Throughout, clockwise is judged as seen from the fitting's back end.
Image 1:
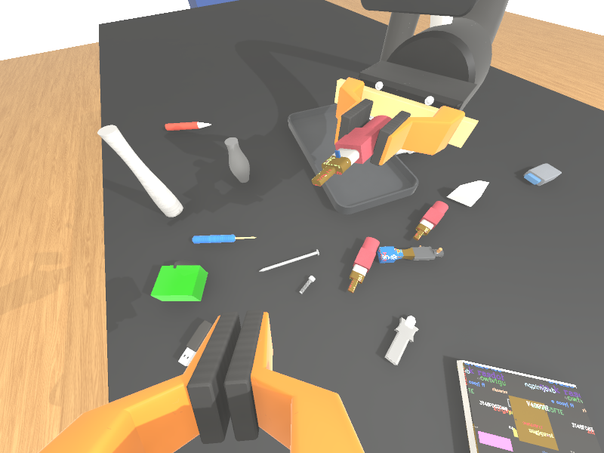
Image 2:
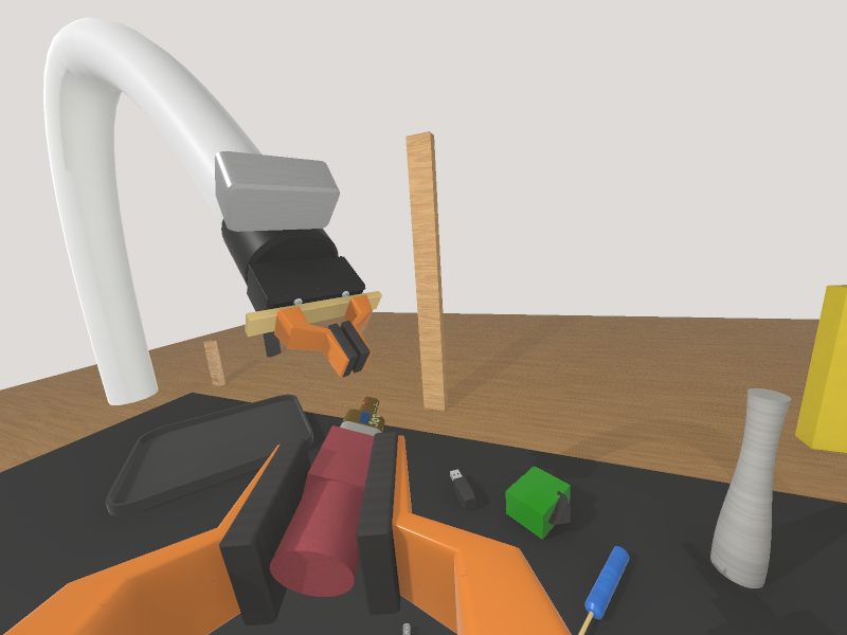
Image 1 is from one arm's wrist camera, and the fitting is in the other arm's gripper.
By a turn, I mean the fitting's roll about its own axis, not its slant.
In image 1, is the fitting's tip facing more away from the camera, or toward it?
toward
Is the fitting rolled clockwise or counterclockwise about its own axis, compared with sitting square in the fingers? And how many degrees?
19.7 deg clockwise
